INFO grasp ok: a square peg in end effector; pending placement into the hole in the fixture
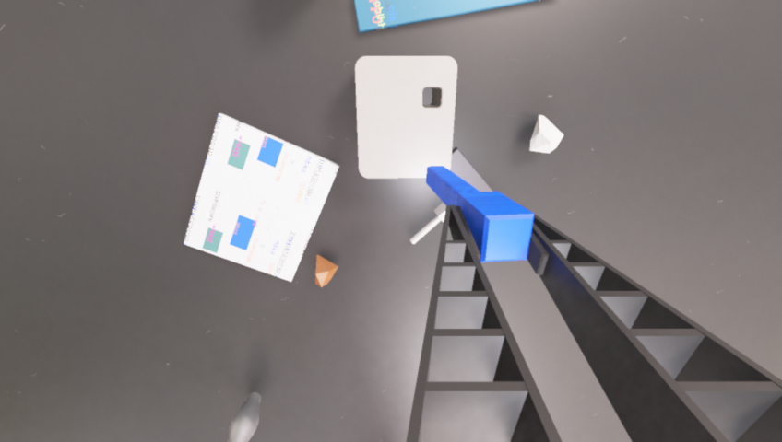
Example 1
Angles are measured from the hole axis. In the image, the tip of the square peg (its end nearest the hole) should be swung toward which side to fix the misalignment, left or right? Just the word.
right
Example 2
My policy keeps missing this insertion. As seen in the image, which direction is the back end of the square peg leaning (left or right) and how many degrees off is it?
Right, 4 degrees
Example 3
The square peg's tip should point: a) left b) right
b
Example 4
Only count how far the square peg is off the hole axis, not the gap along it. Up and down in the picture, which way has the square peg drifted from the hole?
Down
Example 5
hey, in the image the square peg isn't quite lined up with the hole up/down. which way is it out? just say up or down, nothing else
down
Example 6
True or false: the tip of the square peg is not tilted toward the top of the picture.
True
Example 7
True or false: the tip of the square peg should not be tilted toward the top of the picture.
False
